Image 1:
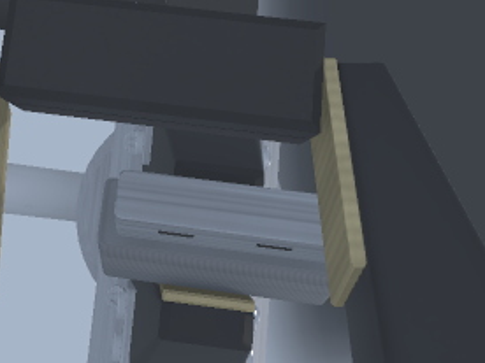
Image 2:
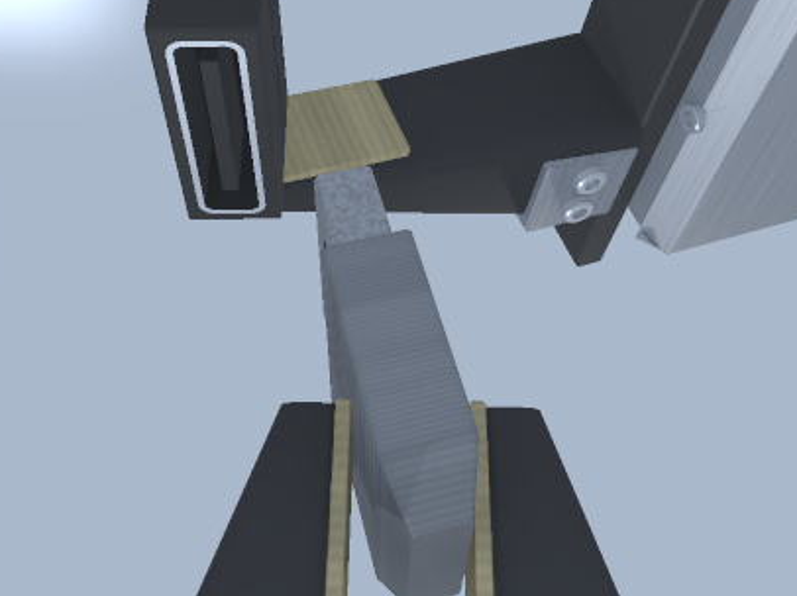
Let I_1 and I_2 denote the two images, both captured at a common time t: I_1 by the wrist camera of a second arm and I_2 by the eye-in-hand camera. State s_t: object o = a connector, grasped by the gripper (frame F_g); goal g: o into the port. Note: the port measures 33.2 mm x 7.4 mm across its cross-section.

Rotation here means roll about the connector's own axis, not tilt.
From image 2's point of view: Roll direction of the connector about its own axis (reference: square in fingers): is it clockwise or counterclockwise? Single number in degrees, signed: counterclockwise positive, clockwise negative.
0

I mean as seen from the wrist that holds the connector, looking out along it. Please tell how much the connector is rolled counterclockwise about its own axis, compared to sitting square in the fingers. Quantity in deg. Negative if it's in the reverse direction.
0
